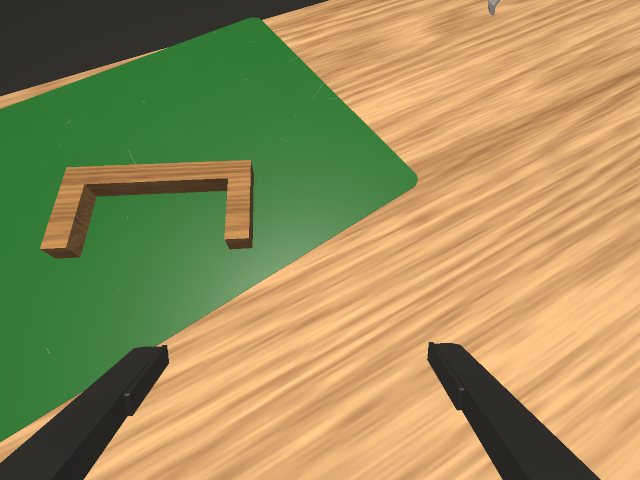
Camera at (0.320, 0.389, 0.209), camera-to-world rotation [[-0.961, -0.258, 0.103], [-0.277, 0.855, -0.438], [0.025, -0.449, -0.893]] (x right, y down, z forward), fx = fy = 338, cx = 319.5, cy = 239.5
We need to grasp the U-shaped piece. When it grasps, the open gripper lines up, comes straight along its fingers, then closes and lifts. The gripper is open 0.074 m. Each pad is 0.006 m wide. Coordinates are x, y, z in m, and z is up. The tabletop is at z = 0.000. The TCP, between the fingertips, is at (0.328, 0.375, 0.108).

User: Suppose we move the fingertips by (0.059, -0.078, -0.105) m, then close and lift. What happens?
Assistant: It's held firmly, and lifts cleanly.
